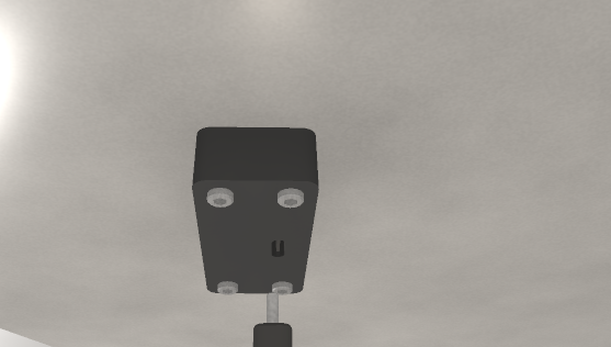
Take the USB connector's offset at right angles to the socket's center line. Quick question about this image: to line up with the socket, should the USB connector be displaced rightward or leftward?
It should be displaced rightward.
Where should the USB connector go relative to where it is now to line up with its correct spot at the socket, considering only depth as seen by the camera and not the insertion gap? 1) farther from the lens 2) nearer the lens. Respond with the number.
1
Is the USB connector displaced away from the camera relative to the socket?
No
